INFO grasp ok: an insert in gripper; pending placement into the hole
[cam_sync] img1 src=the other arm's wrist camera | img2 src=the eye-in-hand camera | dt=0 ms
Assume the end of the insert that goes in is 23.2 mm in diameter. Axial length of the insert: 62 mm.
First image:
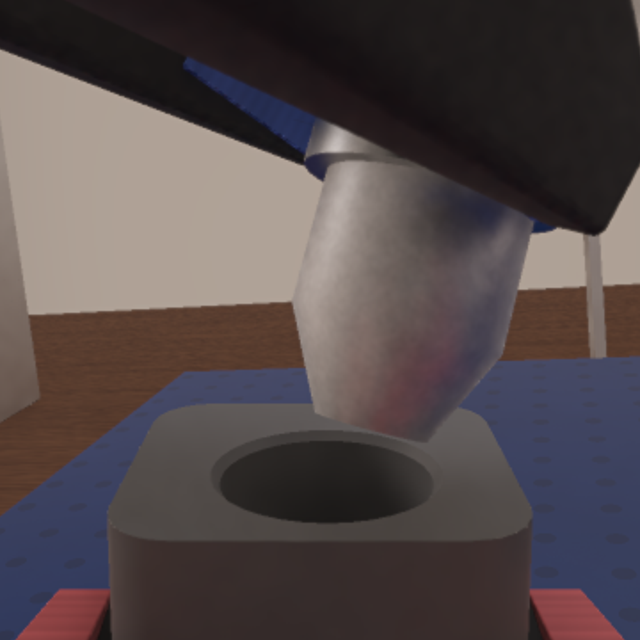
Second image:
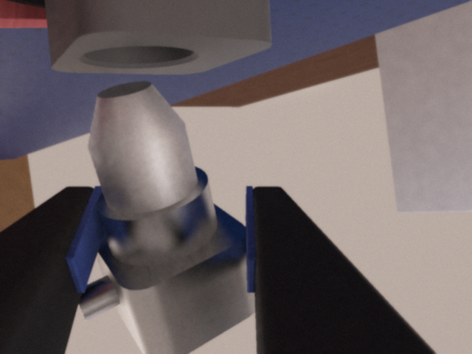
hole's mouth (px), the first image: [326, 470]
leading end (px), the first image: [370, 427]
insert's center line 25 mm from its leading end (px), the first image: [427, 202]
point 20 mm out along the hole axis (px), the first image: [326, 293]
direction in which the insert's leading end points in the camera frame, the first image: [-0.26, 0.96, -0.12]
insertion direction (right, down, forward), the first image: [0.00, 0.99, 0.16]
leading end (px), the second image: [124, 89]
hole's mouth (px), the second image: [140, 58]
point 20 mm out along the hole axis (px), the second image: [147, 150]
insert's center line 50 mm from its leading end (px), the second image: [173, 265]
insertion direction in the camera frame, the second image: [-0.06, -0.99, -0.09]
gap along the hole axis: 6.0 mm
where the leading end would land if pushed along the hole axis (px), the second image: [122, 62]
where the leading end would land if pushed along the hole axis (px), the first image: [370, 480]
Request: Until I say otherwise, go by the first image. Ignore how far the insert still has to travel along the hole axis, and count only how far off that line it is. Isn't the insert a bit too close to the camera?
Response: Yes
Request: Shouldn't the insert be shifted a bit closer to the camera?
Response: No
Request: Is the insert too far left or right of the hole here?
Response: right
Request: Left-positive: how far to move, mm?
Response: 4.7 mm
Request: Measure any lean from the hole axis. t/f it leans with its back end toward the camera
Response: false
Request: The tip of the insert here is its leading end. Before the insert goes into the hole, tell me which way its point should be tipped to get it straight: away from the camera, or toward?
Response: Away
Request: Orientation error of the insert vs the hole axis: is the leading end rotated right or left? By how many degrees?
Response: left, 14°
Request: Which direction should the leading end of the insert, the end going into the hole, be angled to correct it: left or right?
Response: right
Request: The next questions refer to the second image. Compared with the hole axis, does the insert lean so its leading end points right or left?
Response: left
